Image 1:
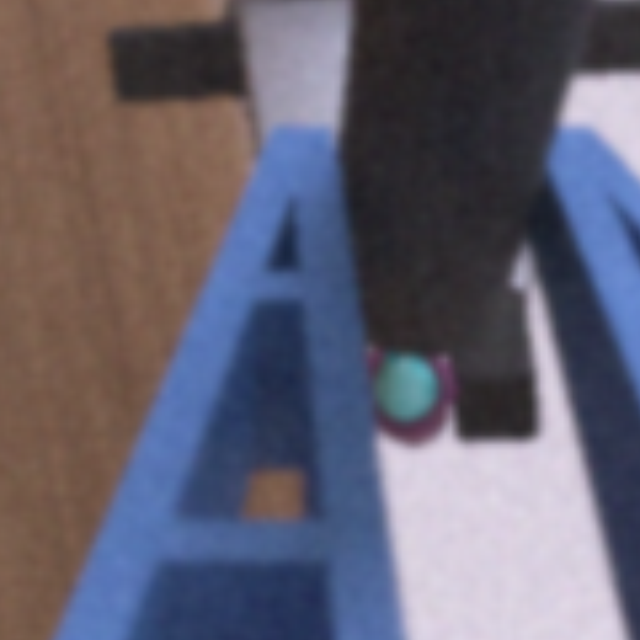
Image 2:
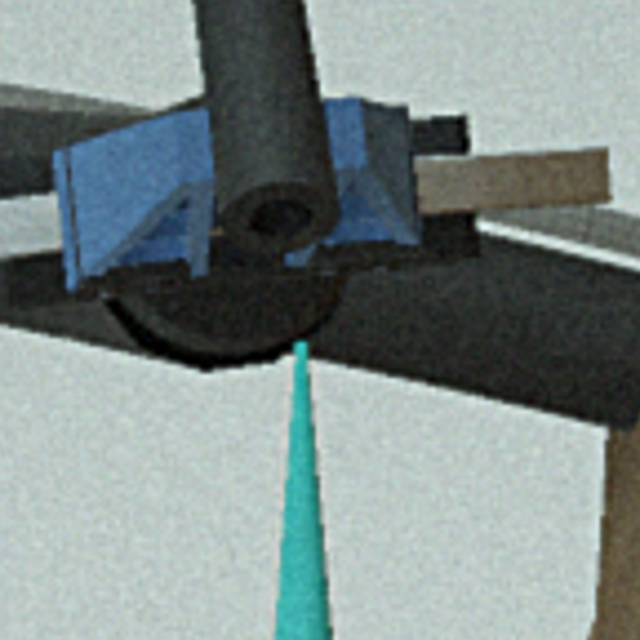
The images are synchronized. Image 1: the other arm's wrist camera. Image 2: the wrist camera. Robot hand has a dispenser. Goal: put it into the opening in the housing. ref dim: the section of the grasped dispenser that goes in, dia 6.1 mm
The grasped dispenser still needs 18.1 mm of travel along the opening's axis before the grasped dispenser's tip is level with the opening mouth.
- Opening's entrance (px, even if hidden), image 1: (417,272)
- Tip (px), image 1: (395,358)
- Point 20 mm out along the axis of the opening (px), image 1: (395,381)
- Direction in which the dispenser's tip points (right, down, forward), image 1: [-0.11, -0.23, -0.97]
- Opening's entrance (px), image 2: (280,219)
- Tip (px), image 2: (301,346)
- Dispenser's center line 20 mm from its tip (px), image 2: (302,467)
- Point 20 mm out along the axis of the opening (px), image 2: (302,367)
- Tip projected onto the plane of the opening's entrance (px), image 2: (281,212)
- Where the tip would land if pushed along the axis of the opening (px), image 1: (414,256)

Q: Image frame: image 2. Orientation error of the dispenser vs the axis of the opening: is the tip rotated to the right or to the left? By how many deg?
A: 5 deg right

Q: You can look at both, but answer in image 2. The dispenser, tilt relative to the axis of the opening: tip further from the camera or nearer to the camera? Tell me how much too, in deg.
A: 20 deg further

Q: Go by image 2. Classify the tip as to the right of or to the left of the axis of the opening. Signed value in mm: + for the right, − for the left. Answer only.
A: +0.2

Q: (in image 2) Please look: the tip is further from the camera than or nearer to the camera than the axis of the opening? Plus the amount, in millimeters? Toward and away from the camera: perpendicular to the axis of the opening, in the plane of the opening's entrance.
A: 1.2 mm nearer

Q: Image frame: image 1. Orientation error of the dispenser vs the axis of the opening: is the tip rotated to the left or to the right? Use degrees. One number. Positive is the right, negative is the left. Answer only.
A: -2

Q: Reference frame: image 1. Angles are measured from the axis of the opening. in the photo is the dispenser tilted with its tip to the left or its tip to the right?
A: left
